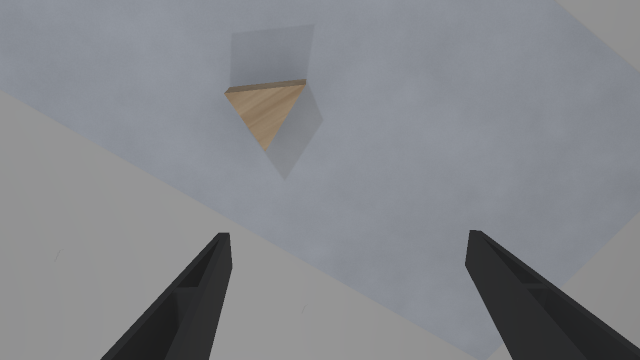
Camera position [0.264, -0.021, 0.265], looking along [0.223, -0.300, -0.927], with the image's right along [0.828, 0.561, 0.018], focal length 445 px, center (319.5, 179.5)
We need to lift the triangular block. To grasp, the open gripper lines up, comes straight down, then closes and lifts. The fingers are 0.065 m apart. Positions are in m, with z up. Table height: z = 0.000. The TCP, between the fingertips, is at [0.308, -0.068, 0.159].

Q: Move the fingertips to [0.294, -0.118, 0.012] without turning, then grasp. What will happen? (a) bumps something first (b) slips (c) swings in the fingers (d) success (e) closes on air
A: e
